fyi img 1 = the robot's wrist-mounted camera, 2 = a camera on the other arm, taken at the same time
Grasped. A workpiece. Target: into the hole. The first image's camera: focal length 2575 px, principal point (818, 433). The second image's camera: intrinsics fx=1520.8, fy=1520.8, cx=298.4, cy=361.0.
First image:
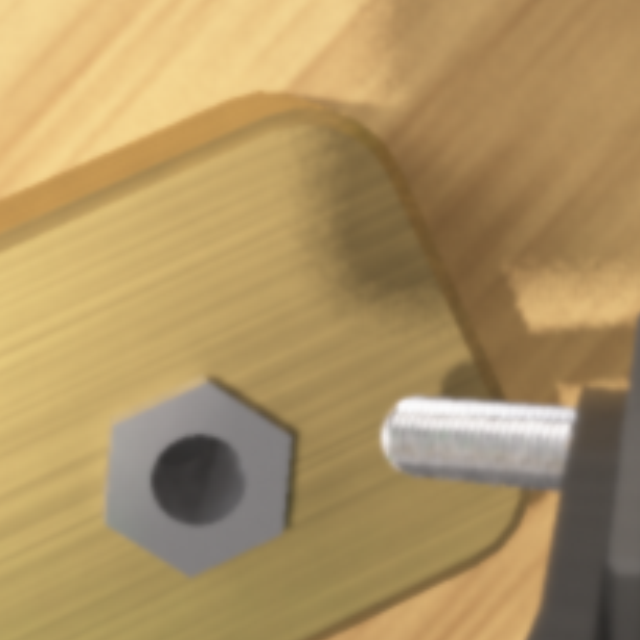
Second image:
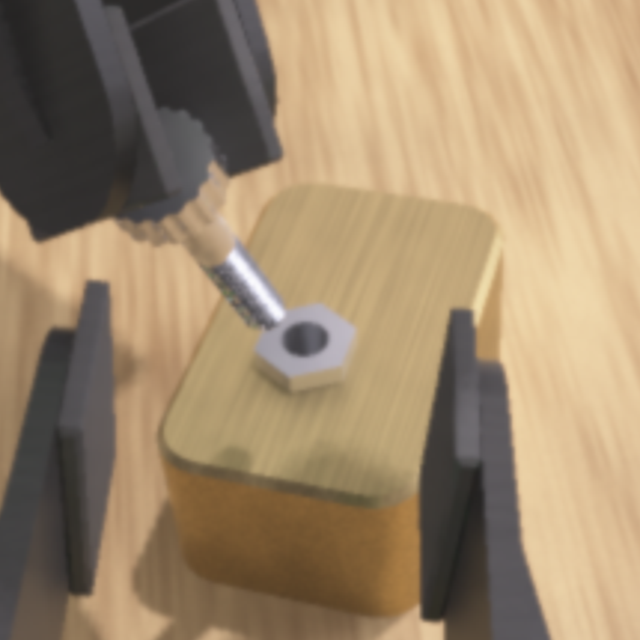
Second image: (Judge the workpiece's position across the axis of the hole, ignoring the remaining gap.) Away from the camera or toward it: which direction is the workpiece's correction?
Away from the camera.
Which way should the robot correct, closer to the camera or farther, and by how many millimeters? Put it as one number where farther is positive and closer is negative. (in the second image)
+12.0 mm
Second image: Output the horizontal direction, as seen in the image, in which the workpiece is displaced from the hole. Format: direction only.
left
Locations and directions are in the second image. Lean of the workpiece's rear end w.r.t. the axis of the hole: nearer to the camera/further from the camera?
nearer
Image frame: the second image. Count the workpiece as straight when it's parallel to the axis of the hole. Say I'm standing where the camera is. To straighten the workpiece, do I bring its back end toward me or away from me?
Away
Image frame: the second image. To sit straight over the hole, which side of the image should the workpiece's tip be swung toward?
Left
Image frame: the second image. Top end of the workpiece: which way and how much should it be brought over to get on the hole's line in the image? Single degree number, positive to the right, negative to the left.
13.1°
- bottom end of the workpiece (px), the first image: (414, 436)
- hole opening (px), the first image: (198, 480)
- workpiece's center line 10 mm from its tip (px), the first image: (510, 444)
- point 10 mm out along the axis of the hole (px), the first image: (212, 510)
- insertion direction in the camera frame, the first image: [-0.31, -0.17, 0.93]
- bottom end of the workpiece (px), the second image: (264, 312)
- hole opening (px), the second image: (305, 339)
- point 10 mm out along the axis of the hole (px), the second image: (299, 282)
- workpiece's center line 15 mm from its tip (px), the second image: (223, 259)
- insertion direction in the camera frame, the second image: [0.08, 0.68, 0.73]
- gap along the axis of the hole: 17.6 mm
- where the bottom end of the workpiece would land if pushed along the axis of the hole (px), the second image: (278, 413)
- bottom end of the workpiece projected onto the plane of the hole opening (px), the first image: (371, 390)
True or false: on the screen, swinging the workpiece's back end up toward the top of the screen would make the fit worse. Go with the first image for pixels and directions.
True
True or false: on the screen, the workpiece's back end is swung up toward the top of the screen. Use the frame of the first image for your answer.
True
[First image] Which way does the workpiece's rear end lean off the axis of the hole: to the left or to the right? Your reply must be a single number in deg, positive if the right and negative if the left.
23.9
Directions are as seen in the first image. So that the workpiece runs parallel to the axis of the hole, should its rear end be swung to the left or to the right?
left
